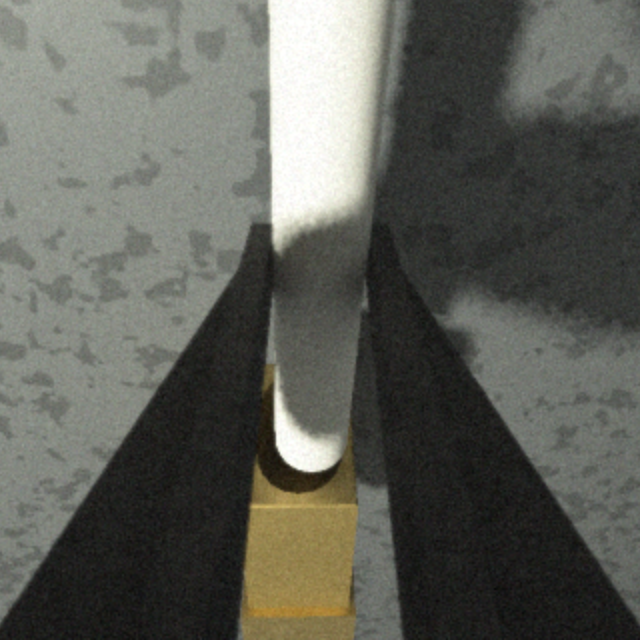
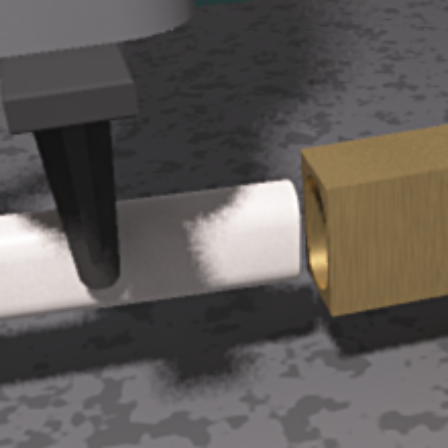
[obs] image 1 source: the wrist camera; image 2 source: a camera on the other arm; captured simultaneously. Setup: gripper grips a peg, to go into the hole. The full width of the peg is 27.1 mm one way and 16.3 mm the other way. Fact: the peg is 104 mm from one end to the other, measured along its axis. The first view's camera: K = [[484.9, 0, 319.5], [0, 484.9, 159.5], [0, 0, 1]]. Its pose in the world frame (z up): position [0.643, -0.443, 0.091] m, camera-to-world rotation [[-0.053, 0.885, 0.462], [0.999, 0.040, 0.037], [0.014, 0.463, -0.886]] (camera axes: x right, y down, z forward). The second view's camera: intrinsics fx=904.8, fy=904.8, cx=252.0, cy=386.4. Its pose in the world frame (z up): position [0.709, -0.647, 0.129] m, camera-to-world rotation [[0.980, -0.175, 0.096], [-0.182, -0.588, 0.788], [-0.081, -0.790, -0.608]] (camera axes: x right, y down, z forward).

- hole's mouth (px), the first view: (300, 425)
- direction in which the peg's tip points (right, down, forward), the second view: [0.98, -0.15, 0.13]
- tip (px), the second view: (293, 230)

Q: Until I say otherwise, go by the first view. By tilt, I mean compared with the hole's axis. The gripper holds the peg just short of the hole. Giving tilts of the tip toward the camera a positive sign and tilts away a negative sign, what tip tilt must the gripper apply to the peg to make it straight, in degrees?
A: +2°
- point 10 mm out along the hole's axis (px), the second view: (278, 240)
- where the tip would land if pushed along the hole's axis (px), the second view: (313, 227)
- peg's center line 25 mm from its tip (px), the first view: (315, 340)

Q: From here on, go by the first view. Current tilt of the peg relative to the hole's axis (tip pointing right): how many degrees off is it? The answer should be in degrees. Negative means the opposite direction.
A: -1

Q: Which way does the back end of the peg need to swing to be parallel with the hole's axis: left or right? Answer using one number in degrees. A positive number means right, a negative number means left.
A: -1
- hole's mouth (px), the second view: (316, 233)
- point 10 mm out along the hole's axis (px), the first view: (300, 398)
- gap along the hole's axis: 5.3 mm
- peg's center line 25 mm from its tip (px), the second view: (198, 243)
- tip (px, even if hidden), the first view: (311, 412)
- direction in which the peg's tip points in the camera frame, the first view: [-0.04, 0.87, 0.50]
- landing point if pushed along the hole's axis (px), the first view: (311, 426)

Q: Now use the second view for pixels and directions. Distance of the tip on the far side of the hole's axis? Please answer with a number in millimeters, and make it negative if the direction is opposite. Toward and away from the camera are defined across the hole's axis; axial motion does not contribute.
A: 2.3
